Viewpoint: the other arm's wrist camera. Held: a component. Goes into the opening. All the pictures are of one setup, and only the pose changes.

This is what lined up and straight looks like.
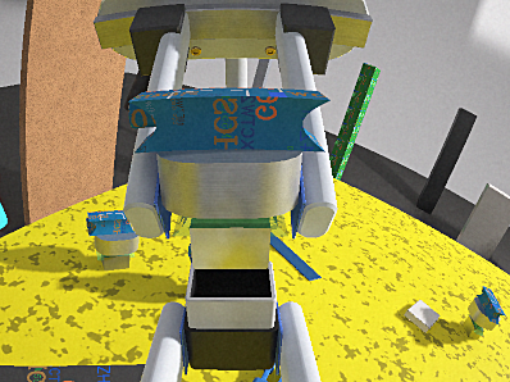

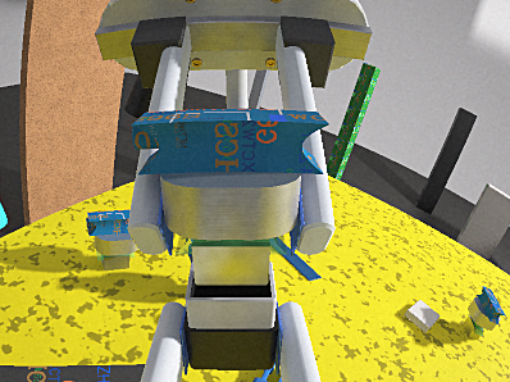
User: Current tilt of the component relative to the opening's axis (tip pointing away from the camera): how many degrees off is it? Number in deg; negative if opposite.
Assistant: 0
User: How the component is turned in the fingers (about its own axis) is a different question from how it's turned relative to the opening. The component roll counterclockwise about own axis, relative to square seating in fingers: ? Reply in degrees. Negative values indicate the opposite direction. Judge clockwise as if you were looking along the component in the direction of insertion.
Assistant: 0
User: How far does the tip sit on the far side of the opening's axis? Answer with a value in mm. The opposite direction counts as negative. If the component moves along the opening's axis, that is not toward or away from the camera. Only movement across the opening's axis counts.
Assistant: 0.0
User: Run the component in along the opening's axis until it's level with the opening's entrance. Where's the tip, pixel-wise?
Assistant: (231, 278)

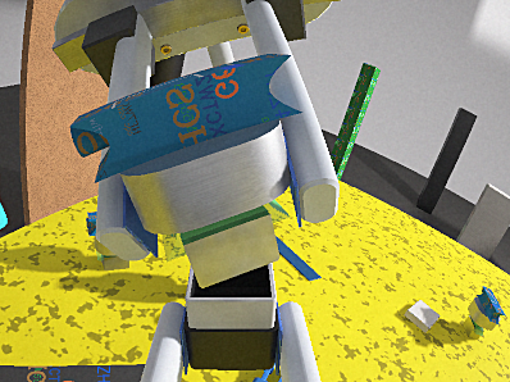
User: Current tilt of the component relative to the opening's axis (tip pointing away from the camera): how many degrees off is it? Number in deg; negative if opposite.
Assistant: 1
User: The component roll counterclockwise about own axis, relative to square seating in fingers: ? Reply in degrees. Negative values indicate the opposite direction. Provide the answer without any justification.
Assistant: 15
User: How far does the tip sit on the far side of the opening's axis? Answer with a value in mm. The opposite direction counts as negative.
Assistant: -10.5
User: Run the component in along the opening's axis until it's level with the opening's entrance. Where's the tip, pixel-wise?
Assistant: (233, 301)
